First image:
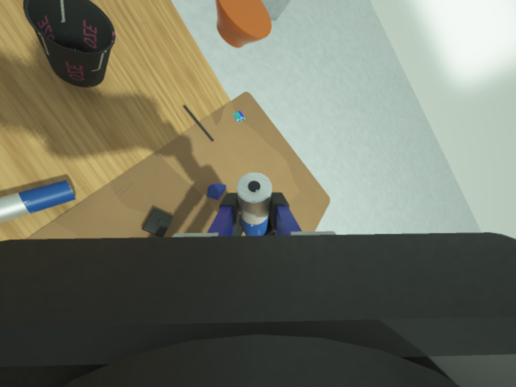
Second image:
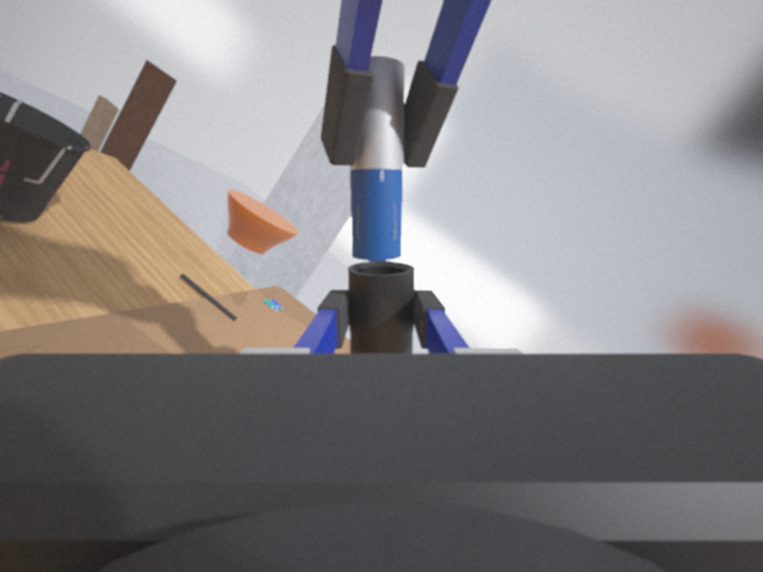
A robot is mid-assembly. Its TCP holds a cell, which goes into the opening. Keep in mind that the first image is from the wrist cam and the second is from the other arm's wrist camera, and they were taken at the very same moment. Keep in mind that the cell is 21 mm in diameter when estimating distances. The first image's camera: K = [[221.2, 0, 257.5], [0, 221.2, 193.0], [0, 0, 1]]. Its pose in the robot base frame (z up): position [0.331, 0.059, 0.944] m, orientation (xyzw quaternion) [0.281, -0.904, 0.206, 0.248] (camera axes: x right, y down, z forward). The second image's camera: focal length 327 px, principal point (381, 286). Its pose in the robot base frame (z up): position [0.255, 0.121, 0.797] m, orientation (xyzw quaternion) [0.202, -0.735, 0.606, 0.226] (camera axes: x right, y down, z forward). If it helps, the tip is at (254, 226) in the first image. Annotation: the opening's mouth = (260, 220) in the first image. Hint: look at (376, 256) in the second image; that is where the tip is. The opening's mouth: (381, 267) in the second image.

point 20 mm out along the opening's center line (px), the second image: (381, 222)
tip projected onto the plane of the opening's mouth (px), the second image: (376, 272)
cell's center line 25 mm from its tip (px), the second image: (376, 195)
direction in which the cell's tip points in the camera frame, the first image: [-0.01, 0.47, 0.88]
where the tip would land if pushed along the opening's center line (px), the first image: (254, 229)
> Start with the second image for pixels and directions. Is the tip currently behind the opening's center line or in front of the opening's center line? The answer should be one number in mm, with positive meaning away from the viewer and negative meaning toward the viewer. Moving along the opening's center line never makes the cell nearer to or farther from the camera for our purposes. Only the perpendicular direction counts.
-9.3
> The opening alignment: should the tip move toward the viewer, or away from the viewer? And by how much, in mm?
9.3 mm away
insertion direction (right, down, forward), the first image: [-0.01, 0.47, 0.88]
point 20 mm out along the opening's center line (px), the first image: (261, 212)
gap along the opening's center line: 6.9 mm
